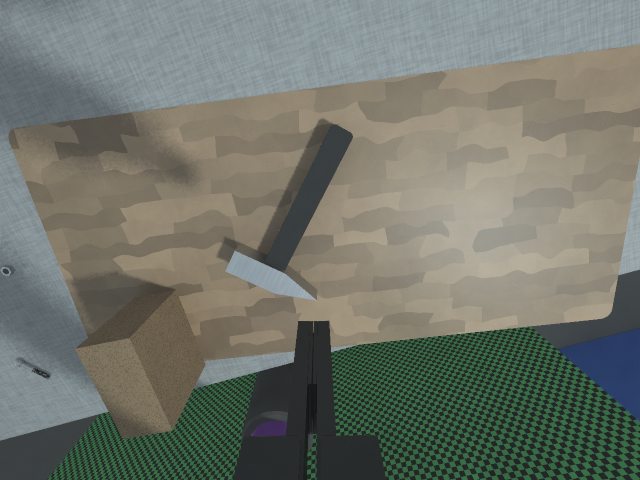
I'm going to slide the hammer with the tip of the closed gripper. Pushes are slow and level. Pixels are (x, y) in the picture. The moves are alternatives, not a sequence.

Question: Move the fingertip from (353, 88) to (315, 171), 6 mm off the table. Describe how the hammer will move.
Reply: It slides along with almost no turn.

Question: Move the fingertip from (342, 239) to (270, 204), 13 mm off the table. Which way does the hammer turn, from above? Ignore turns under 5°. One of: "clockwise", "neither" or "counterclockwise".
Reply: counterclockwise

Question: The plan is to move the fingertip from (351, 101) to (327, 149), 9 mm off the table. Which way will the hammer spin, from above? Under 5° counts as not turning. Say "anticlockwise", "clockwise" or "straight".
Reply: straight
